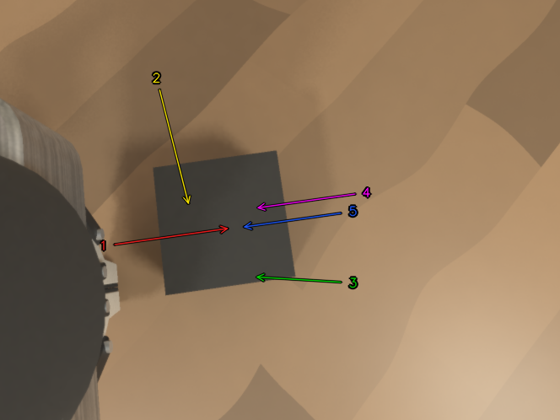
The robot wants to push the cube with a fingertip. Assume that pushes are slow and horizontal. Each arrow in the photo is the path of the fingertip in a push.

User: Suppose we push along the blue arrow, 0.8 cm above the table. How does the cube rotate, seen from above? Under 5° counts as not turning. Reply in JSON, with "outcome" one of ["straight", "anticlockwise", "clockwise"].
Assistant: {"outcome": "straight"}
